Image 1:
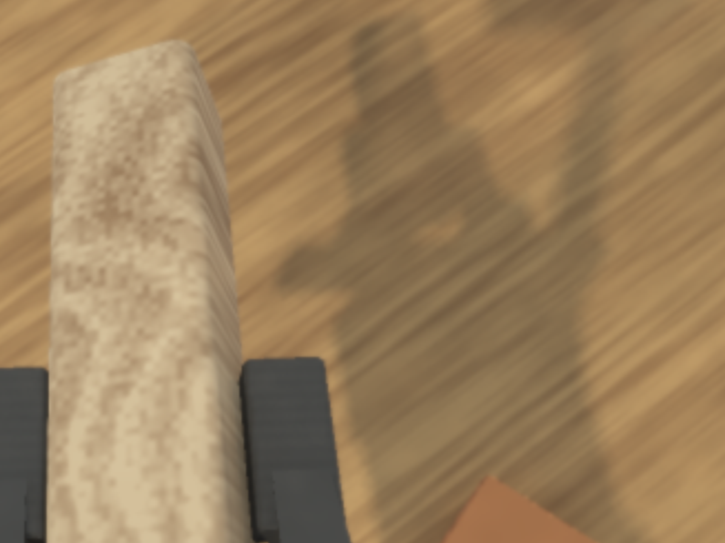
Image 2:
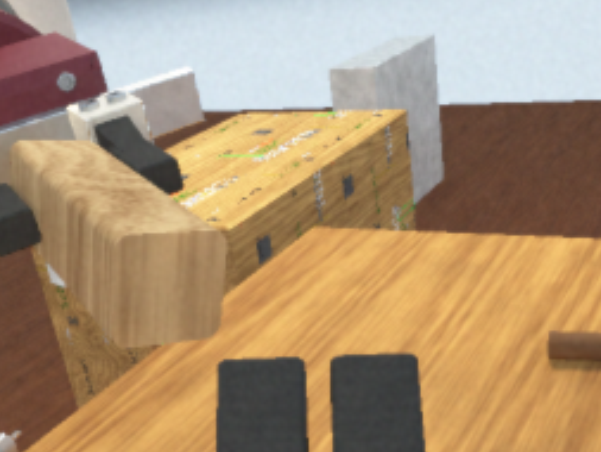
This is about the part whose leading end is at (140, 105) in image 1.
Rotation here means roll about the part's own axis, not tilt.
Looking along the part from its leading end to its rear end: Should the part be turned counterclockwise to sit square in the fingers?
Yes

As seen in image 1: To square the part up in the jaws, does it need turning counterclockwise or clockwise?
Clockwise

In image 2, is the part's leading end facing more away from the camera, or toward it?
Toward
